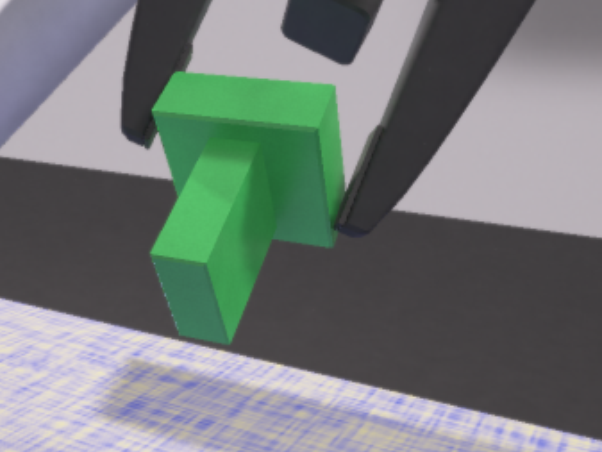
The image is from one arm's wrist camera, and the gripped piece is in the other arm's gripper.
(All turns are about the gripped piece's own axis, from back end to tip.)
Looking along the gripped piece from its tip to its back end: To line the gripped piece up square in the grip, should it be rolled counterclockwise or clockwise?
clockwise

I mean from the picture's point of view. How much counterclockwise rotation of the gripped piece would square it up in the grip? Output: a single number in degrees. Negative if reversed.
-25

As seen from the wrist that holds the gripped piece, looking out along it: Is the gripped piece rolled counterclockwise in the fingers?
no

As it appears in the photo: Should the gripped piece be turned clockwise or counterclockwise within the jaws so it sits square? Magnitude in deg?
clockwise, 25°
